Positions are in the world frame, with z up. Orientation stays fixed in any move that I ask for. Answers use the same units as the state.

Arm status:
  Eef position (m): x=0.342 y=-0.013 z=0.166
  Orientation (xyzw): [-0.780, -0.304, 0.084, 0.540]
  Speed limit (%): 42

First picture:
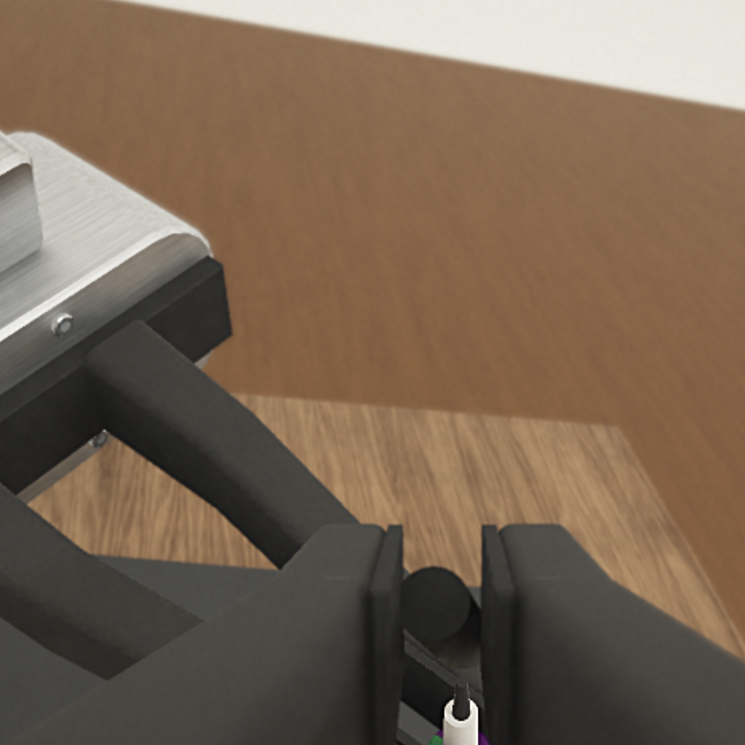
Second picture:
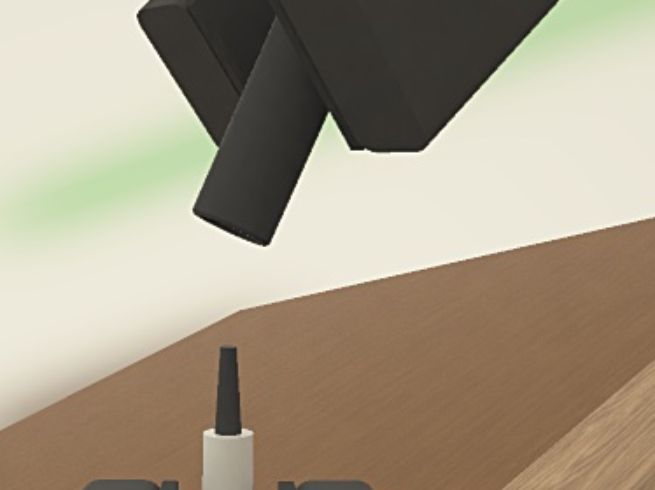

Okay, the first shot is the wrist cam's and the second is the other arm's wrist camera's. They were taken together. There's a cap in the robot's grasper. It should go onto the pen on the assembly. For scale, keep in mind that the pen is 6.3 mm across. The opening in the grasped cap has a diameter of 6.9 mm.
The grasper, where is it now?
x=0.342 y=-0.013 z=0.166
